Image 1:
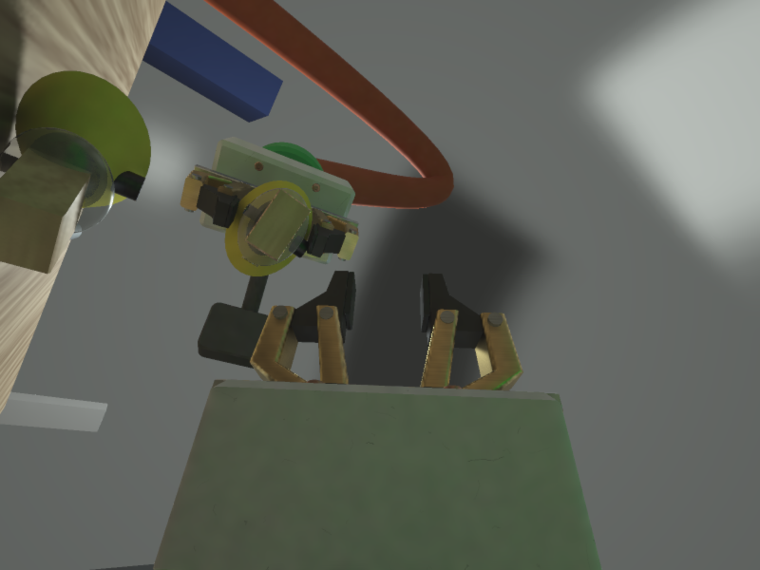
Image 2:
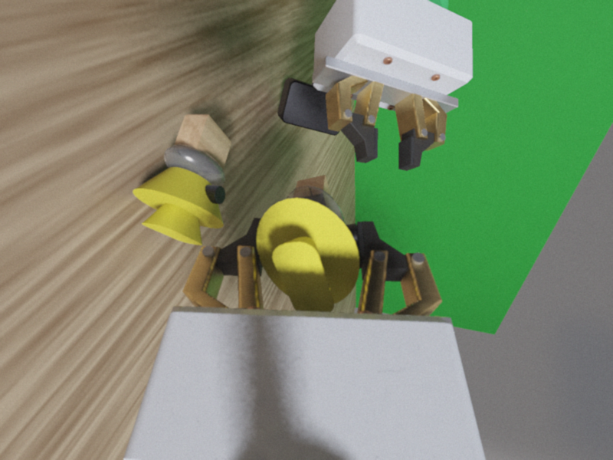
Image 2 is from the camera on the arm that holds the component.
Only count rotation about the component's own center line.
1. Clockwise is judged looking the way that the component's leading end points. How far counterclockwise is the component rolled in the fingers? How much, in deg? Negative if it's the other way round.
16
